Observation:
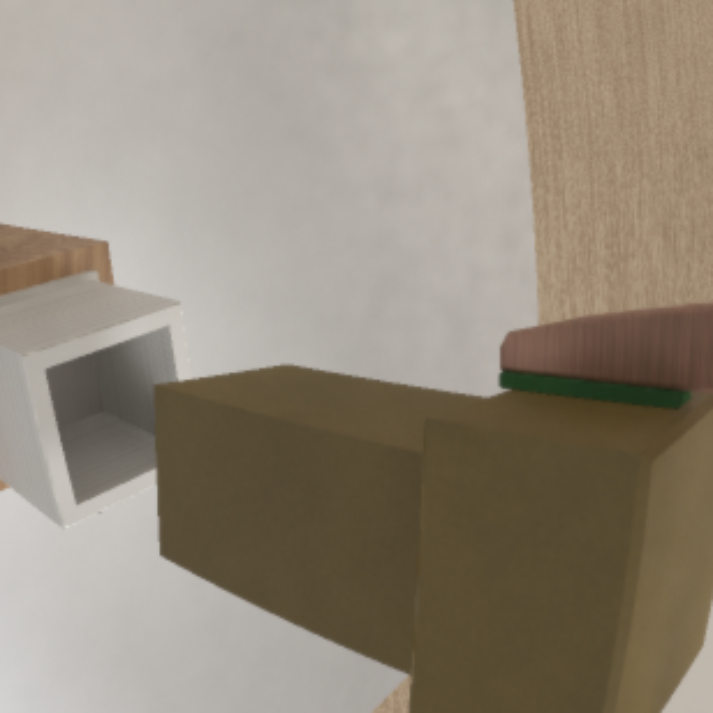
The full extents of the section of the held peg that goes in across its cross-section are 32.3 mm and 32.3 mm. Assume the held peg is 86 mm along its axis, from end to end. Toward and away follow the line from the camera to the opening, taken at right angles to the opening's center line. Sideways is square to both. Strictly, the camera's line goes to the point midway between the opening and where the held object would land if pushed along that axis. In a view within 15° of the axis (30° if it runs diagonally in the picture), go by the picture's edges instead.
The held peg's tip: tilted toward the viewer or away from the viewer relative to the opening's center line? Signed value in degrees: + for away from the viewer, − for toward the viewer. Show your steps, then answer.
Tip at (226, 456)
50 mm back along its center line: (450, 525)
If it were straight, that would be at (450, 543)
The difference has a component of 6.0 px toward the viewer
At about 3.05 px/mm, that's 6.0 / 3.05 = 2.0 mm
Its rear end leans asin(2.0 / 50) = 2° that way, so its tip points away from the viewer
Final answer: 2

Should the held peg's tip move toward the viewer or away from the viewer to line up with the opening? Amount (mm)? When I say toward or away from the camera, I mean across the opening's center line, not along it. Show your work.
Tip at (226, 456), opening at (122, 414)
Gap along the axis ≈ 33.8 mm
Pushed straight in, it lands at (126, 412)
Its miss has a component of 2.7 px away from the viewer
Scale that way ≈ 3.61 px/mm
Offset = 2.7 / 3.61 = 0.7 mm
Final answer: toward, 0.7 mm

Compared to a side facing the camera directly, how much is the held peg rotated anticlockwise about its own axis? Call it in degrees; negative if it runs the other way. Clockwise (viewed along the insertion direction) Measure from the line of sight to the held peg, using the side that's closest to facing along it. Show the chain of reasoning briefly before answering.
Across its tip, its midline runs from (225, 373) to (227, 534)
Square to the camera, that would run from (253, 377) to (199, 535)
So it's rolled about 26° anticlockwise
Final answer: 26

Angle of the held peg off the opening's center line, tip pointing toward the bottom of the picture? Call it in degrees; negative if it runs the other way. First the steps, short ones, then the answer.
Tip at (226, 456)
50 mm back along its center line: (450, 525)
If it were straight, that would be at (450, 543)
The difference has a component of 16.7 px toward the top of the picture
At about 6.69 px/mm, that's 16.7 / 6.69 = 2.5 mm
Its rear end leans asin(2.5 / 50) = 3° that way, so its tip points toward the bottom of the picture
Final answer: 3

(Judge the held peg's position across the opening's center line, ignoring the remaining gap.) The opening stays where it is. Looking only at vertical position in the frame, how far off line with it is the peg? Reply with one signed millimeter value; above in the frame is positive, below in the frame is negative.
+0.8 mm

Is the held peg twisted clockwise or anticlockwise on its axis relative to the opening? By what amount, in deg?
clockwise, 13 deg
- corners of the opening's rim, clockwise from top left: (44, 369), (169, 324), (190, 451), (76, 505)
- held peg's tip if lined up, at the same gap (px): (221, 459)
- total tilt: 4 deg
